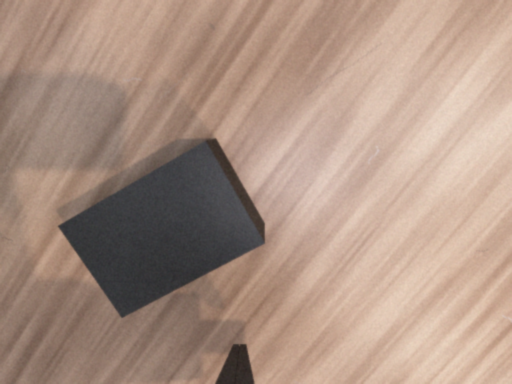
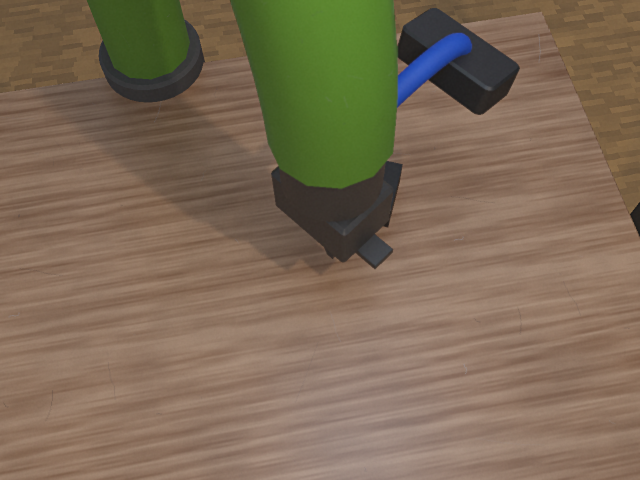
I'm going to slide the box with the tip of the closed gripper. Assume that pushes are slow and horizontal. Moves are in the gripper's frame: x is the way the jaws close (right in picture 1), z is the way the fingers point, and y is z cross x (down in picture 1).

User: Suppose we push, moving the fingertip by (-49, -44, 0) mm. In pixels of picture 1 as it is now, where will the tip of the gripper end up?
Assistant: (122, 254)

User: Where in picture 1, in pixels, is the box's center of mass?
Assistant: (170, 224)

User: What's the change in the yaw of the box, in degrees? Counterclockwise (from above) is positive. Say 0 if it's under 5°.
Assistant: -34

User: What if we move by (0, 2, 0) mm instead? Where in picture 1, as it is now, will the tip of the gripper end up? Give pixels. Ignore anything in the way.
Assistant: (240, 350)
